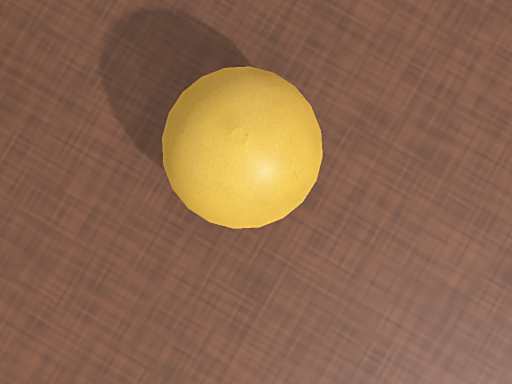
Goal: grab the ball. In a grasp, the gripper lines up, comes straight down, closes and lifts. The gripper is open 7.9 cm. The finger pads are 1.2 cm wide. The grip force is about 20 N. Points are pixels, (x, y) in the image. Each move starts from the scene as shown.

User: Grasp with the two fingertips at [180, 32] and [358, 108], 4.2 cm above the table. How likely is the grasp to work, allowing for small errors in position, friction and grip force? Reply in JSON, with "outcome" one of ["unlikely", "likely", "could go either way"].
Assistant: {"outcome": "unlikely"}

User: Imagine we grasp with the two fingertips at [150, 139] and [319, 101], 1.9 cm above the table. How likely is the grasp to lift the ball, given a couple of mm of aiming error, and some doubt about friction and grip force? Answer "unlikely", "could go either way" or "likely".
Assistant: likely
